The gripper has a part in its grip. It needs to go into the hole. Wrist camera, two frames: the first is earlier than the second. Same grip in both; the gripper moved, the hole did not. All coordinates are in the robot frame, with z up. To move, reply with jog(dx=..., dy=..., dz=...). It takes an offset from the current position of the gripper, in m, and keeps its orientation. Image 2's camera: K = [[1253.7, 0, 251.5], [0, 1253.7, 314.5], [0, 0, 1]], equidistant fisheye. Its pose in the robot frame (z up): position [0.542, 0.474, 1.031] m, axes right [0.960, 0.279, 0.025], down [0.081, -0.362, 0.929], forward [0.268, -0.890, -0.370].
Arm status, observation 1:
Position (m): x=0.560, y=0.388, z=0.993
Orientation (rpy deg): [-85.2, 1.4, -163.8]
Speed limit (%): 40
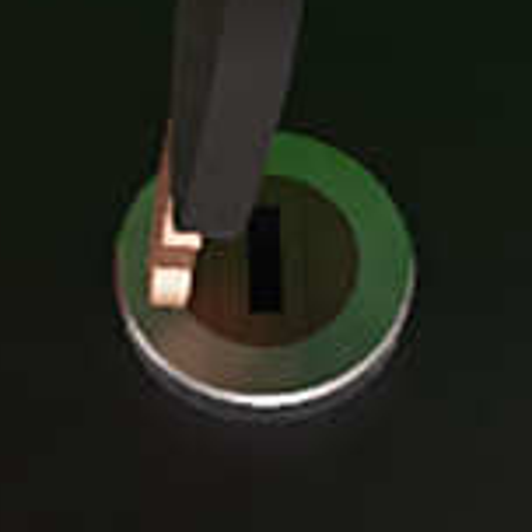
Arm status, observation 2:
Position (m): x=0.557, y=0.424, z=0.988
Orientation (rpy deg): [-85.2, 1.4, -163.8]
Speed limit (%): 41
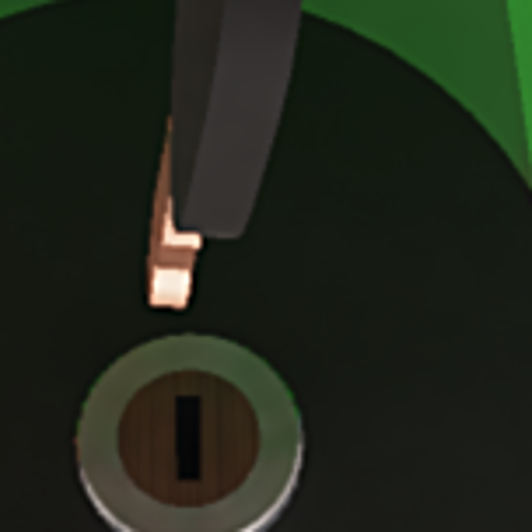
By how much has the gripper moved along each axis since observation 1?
x=-0.003, y=0.036, z=-0.005
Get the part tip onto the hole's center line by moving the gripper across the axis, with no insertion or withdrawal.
jog(dx=0.000, dy=0.000, dz=0.001)
